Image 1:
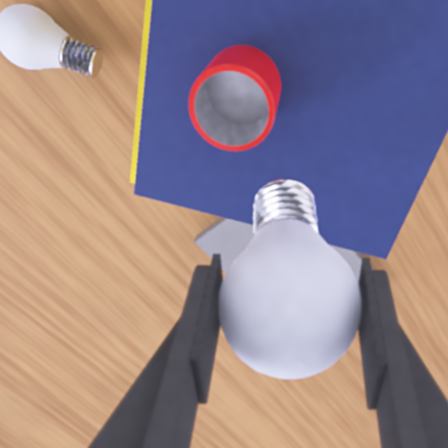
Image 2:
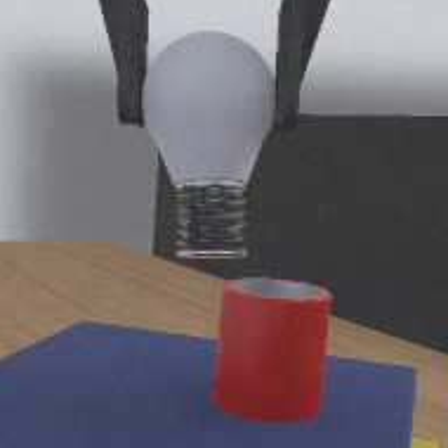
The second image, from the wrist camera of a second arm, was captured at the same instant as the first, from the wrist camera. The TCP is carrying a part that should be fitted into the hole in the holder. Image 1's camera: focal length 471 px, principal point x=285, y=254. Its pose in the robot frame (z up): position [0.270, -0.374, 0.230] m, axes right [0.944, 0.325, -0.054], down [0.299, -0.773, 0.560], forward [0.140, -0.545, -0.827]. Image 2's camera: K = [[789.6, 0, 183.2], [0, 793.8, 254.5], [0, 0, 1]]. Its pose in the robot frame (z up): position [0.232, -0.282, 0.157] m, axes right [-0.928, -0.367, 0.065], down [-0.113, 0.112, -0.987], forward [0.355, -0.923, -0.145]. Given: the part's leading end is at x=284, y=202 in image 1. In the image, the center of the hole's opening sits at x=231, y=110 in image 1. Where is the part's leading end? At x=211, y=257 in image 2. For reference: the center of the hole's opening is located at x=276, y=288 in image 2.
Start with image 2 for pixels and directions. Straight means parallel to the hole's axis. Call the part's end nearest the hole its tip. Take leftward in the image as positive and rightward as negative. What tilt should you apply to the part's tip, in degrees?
6°
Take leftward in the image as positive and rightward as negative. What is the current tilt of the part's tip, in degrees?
-6°
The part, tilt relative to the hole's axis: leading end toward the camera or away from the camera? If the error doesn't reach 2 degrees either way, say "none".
Toward
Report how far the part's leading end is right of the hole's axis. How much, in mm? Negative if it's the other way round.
-11.8
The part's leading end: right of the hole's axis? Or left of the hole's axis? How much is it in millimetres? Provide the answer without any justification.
Left, 11.8 mm
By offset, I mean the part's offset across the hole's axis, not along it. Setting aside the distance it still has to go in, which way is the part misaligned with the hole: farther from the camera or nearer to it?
Farther
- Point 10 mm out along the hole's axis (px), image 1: x=223, y=126
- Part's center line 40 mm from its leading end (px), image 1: x=292, y=351
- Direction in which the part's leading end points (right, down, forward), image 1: [-0.04, -0.71, 0.71]
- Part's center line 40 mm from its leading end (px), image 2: x=207, y=49
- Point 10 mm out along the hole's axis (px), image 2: x=281, y=228
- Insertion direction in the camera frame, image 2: [-0.06, 0.99, 0.15]
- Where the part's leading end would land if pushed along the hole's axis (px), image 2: x=211, y=264
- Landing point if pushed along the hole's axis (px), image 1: x=284, y=199
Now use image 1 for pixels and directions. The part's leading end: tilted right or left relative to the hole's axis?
Left
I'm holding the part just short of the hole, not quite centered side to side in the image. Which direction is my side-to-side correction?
Leftward.
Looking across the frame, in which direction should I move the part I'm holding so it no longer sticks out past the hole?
To the left.
